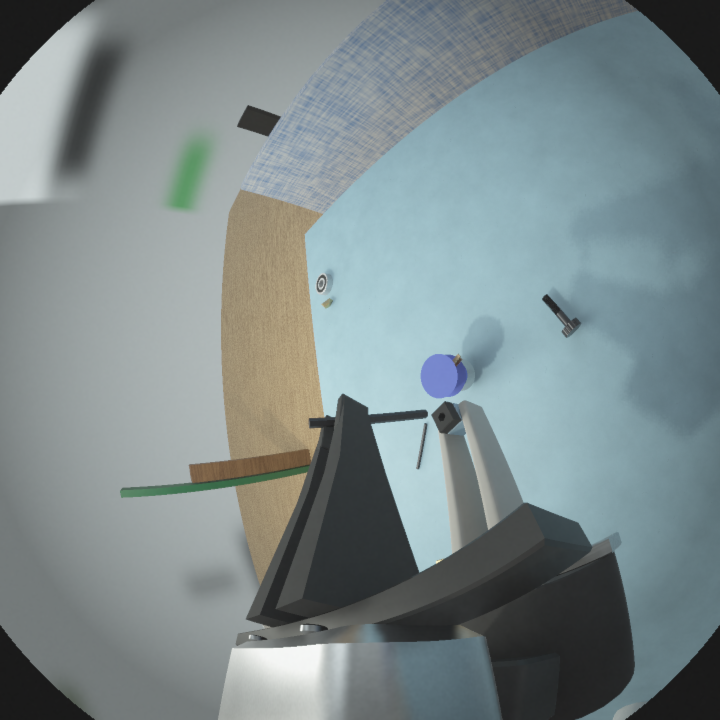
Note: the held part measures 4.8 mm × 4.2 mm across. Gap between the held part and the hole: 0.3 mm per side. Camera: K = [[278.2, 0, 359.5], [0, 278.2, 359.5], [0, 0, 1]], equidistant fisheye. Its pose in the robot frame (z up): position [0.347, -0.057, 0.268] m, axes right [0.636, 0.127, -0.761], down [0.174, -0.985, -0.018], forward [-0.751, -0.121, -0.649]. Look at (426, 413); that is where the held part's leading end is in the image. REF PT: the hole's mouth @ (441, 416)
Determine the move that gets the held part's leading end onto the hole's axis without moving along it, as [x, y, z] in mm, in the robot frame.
[0.0, -0.2, 0.0]

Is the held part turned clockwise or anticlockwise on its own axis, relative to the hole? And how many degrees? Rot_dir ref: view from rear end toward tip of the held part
Hard to tell from this view: probably between 7° anticlockwise and 44° anticlockwise. A closer look or another angle would help.

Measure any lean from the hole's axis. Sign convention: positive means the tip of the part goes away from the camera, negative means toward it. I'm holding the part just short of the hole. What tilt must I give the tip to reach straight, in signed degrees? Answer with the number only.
14

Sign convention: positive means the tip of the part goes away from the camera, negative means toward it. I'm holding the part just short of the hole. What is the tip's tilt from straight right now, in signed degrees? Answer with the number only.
-14

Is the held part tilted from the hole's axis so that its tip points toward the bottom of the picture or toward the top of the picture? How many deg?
up, 14°

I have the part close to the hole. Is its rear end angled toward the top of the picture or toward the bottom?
Bottom

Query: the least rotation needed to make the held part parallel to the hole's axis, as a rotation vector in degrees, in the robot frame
[-16, 10, -6]

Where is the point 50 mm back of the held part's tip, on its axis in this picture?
(331, 422)

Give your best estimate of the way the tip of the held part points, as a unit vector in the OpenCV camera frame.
[0.96, -0.02, 0.27]

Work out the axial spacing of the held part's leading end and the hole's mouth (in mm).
12.3 mm

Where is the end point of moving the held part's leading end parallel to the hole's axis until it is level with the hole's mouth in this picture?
(441, 416)
